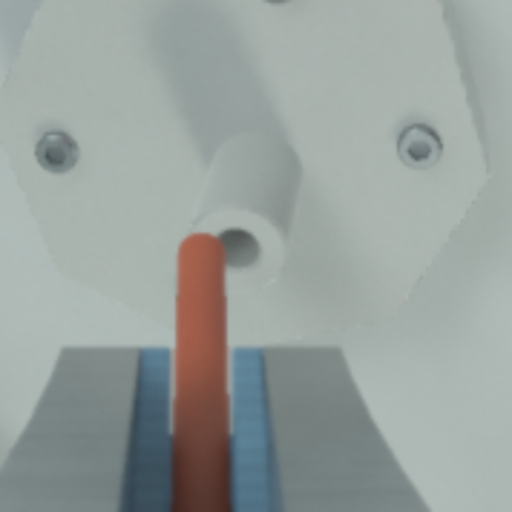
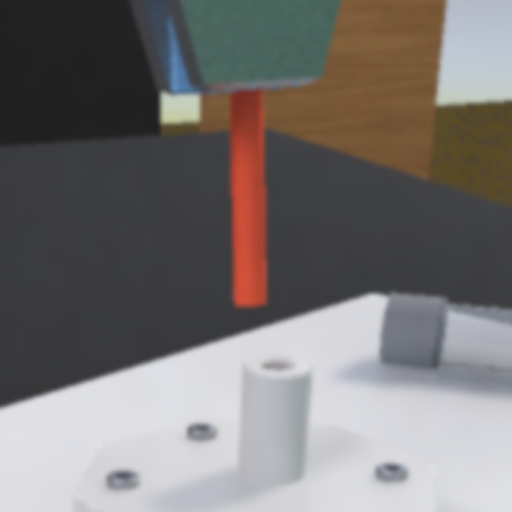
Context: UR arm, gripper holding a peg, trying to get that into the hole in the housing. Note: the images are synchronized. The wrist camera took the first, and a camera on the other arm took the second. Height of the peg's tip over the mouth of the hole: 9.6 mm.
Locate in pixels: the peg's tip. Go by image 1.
(201, 252)

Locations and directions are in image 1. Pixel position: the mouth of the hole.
(236, 250)

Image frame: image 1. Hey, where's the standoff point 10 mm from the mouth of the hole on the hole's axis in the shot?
(221, 306)

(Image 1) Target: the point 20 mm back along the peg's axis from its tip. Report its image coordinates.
(201, 386)

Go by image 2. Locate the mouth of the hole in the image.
(277, 364)

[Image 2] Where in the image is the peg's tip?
(250, 303)

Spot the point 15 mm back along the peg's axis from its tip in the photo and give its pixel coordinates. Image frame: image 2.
(248, 187)

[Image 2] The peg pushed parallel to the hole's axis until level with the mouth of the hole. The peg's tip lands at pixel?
(247, 372)

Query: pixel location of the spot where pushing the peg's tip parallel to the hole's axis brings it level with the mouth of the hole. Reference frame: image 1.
(217, 201)

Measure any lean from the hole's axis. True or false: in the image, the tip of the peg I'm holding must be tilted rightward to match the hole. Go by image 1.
True

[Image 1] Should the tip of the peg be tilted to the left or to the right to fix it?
The tip should be tilted to the right.

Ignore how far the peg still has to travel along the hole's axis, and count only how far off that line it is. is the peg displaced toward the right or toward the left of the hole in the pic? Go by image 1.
toward the left

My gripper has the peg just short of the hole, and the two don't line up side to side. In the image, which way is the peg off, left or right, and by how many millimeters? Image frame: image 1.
Left, 3.1 mm

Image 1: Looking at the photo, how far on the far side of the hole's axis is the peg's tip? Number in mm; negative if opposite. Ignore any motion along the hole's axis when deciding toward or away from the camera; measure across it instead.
-4.7

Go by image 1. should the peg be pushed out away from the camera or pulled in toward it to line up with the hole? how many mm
pushed out away from the camera, 4.7 mm

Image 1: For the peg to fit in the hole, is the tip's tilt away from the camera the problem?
Yes

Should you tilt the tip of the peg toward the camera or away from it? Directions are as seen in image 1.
toward
